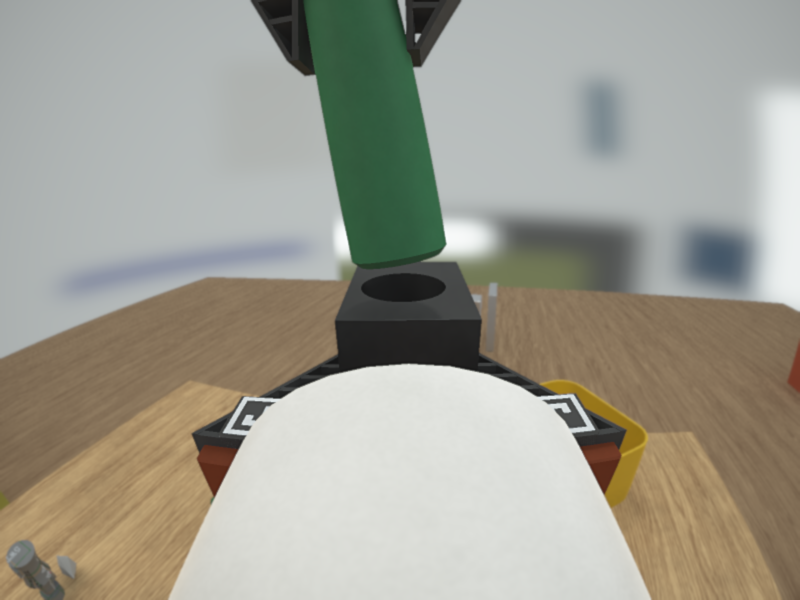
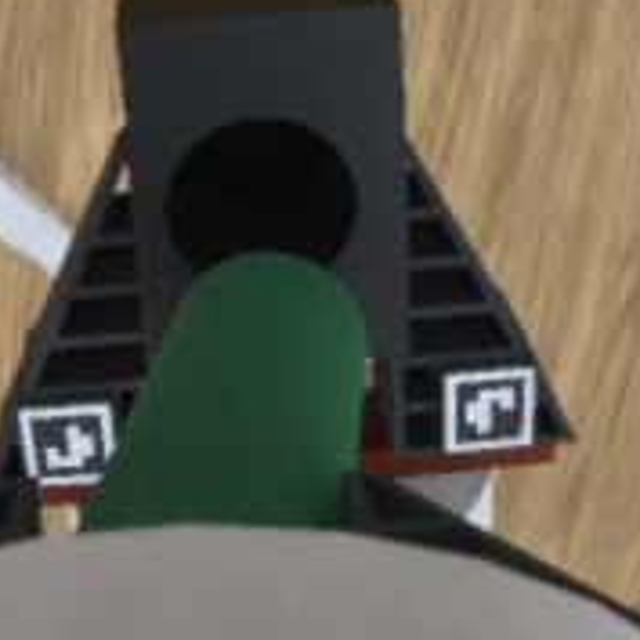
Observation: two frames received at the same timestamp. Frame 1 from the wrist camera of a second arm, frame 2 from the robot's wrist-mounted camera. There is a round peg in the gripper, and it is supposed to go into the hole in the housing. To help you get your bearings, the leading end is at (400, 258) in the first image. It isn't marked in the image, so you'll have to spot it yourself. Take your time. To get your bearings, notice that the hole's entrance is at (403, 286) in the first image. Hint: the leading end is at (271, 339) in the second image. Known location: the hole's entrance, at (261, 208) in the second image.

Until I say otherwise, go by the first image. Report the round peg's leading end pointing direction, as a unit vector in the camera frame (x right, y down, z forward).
[0.18, 0.95, 0.25]
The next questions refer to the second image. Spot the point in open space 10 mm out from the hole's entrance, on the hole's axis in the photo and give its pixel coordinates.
(267, 237)
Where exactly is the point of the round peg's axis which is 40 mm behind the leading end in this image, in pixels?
(233, 475)
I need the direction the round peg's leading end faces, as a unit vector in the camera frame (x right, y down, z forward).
[0.21, -0.34, 0.91]
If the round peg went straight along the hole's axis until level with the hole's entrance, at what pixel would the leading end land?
(264, 296)
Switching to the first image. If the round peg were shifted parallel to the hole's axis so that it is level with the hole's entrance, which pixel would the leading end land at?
(401, 302)
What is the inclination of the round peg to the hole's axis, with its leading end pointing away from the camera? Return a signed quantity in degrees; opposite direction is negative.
-7.0
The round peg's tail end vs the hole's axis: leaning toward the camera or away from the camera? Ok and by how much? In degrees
away, 7.0 degrees
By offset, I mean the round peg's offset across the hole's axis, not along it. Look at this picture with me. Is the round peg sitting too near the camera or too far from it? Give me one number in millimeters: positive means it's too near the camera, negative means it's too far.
+13.9 mm
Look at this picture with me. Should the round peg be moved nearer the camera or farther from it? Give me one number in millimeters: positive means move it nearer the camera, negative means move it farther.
-13.9 mm
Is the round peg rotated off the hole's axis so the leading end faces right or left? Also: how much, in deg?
right, 9.6 degrees
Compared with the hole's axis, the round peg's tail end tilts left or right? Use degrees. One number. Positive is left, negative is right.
9.6
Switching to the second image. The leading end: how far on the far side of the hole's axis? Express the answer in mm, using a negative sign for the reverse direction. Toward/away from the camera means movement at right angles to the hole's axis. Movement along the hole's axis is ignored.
13.8
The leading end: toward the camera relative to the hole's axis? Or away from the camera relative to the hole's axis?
away
